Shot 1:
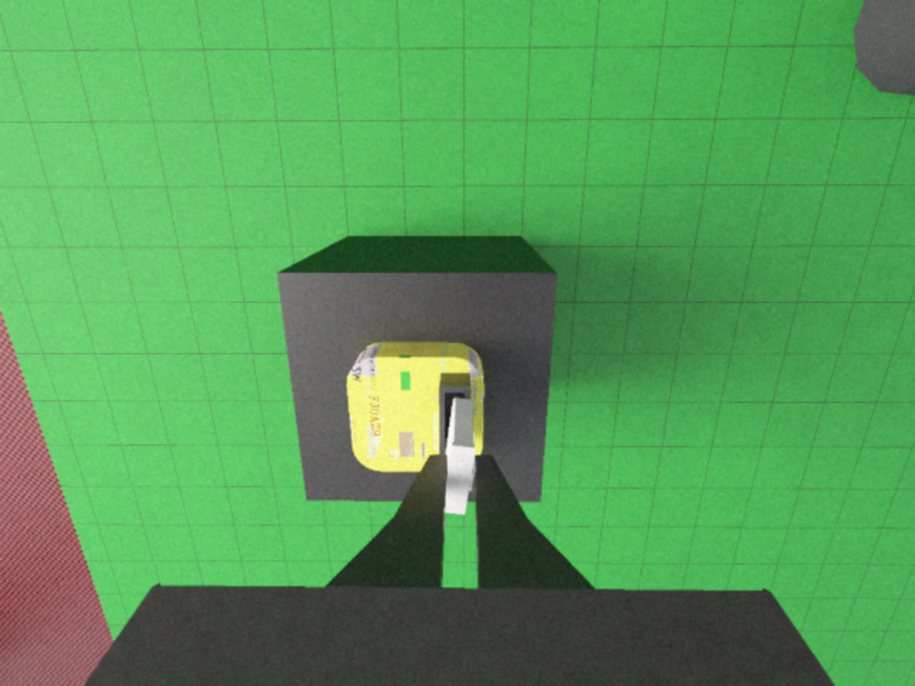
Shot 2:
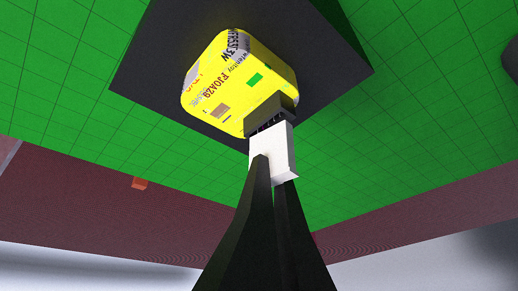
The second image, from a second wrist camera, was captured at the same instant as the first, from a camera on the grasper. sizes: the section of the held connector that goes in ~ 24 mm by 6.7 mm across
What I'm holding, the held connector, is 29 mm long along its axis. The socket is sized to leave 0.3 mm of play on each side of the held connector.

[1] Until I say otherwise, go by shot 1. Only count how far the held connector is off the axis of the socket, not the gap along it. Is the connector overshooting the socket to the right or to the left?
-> right
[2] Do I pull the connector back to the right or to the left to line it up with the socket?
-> left
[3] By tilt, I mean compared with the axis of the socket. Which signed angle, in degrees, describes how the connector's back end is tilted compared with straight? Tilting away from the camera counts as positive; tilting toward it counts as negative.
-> +4.1°
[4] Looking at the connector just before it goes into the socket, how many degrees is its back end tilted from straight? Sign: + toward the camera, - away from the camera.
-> -4.1°
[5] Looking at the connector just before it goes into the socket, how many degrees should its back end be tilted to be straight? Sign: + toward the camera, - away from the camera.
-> +4.1°
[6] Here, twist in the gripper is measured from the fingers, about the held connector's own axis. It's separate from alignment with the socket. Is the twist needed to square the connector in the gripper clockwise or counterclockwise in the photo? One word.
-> counterclockwise
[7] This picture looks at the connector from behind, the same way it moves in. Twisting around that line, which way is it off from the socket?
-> Clockwise.
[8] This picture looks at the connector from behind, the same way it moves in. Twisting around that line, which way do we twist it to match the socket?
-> Counterclockwise.
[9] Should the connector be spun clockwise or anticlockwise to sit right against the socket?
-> anticlockwise
